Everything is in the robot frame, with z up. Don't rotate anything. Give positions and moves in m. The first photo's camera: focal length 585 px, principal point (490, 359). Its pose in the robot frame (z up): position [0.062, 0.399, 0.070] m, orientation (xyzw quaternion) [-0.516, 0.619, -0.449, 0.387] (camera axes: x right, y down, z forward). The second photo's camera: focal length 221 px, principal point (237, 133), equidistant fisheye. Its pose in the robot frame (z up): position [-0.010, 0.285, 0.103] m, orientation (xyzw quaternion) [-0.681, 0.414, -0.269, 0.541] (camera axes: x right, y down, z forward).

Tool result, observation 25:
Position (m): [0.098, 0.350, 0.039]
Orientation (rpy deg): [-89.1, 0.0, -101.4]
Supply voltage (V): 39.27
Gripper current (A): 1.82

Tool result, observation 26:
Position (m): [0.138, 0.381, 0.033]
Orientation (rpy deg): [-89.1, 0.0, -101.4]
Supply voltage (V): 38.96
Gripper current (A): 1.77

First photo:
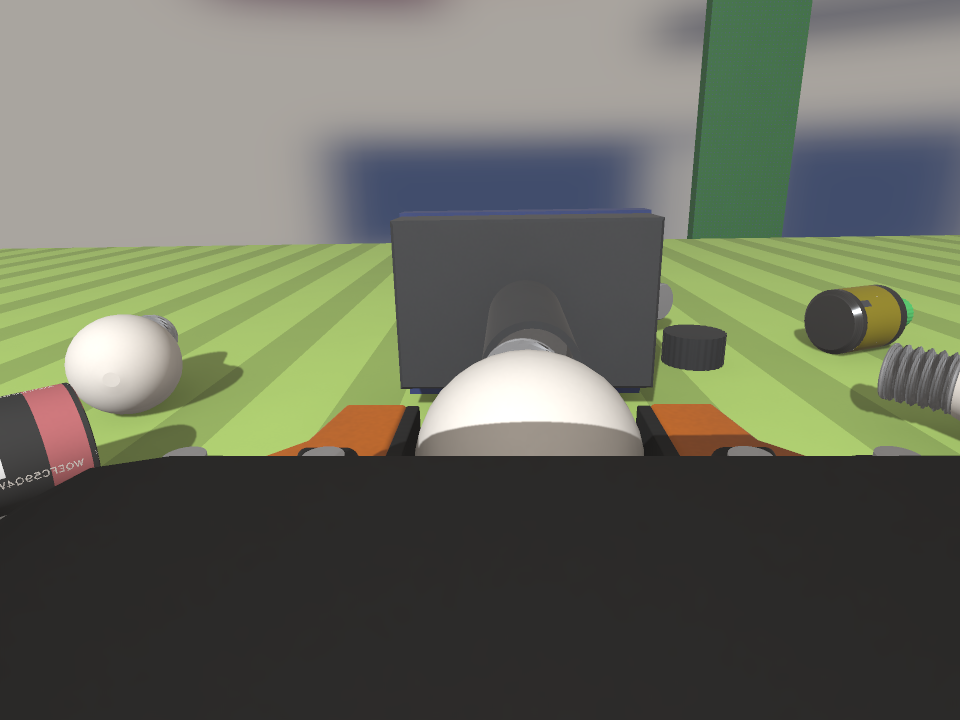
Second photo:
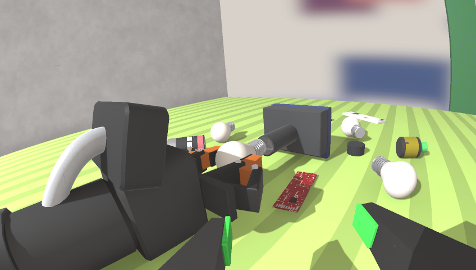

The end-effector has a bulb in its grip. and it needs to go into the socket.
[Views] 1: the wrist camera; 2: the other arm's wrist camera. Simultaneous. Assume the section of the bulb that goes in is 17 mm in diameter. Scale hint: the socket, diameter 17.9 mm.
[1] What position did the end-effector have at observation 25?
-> [0.098, 0.350, 0.039]
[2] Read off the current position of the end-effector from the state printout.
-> [0.138, 0.381, 0.033]
